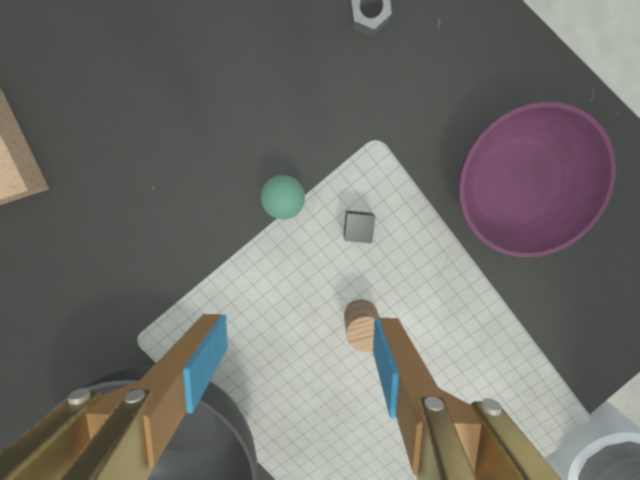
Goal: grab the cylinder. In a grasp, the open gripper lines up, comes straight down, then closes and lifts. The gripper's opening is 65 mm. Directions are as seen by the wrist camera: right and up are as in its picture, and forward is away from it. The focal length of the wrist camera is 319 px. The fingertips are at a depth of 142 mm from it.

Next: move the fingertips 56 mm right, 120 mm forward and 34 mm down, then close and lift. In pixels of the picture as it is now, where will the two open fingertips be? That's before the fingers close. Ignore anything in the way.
[337, 331] and [417, 332]

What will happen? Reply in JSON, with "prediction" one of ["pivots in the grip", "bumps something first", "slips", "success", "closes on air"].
{"prediction": "success"}
